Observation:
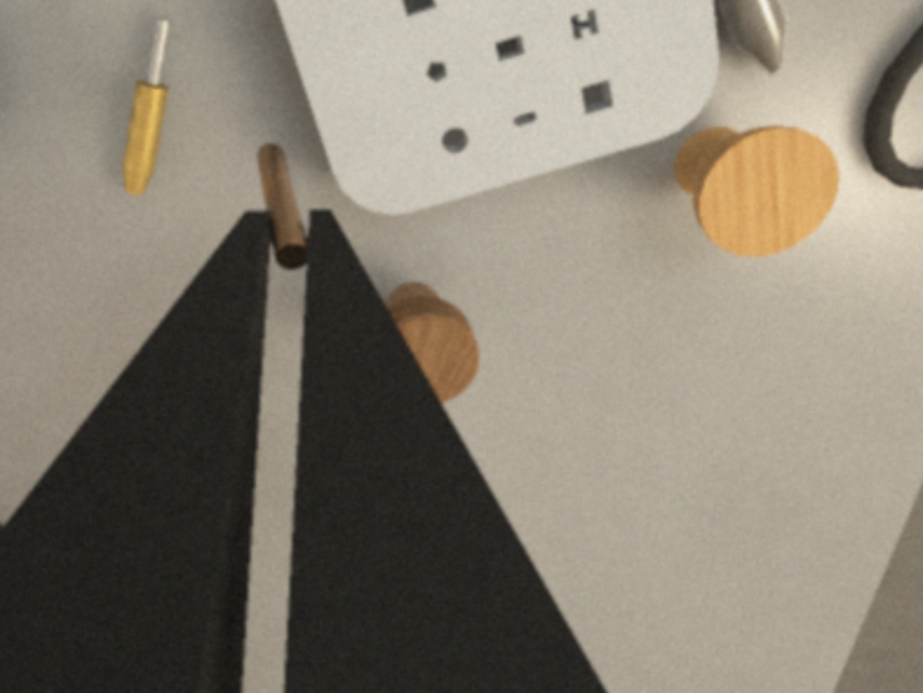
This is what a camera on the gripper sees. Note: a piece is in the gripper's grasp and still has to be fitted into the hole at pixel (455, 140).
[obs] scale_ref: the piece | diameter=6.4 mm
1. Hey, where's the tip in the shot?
[270, 155]
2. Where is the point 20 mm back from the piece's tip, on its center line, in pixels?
[279, 196]
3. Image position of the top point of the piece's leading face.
[270, 142]
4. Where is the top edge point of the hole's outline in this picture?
[455, 127]
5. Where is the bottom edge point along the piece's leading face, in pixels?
[270, 168]
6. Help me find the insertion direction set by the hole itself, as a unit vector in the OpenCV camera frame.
[0.00, -0.37, 0.93]
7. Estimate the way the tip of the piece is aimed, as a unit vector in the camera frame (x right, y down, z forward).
[-0.18, -0.50, 0.85]
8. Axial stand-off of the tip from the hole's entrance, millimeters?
15.4 mm
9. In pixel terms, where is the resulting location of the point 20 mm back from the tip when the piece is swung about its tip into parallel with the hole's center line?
[261, 183]
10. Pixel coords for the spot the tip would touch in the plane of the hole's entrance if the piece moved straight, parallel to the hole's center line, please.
[275, 138]
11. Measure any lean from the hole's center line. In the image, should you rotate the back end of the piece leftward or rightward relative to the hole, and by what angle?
Leftward, 10°
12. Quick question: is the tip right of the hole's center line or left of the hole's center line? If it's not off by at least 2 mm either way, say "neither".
left
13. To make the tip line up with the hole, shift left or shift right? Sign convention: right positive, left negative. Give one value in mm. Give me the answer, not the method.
+44.8
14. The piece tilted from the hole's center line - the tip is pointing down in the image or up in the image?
up
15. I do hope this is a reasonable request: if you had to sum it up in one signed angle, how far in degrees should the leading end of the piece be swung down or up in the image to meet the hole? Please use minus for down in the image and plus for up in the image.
-9°
